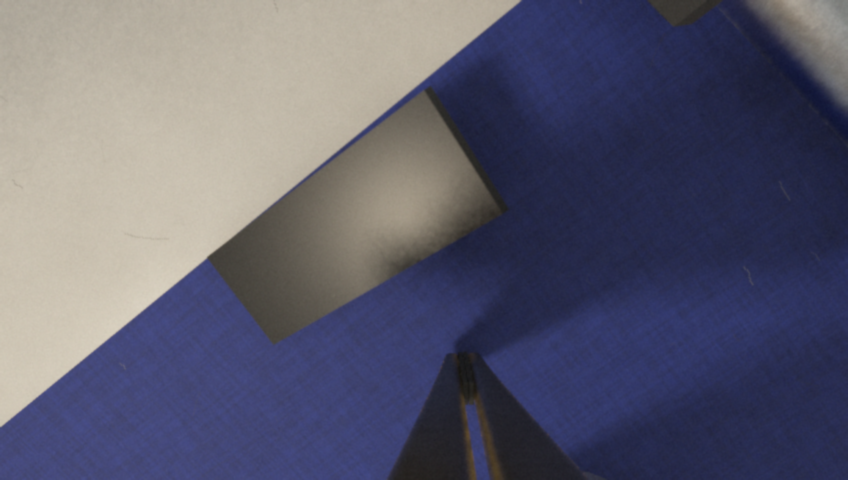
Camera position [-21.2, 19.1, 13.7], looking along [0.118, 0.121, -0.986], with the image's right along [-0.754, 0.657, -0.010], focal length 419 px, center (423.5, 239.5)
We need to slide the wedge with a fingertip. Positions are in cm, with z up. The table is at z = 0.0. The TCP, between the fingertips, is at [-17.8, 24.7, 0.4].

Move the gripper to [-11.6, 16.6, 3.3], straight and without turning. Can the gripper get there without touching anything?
Yes.

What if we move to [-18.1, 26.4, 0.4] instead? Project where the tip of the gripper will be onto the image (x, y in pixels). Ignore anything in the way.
[499, 391]

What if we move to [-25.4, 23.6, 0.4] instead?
[627, 188]
